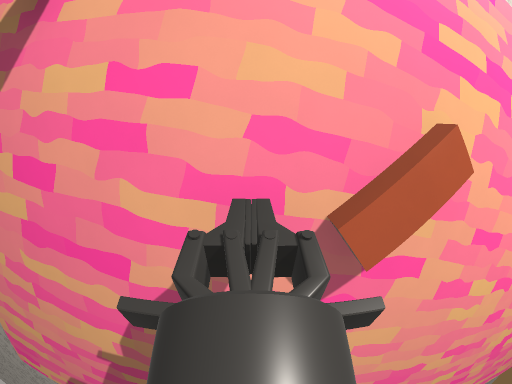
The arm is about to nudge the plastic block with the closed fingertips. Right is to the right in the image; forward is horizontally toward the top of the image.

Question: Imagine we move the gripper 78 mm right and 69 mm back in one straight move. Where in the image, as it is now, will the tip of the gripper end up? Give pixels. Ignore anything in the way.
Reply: (365, 306)

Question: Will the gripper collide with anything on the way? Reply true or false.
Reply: false
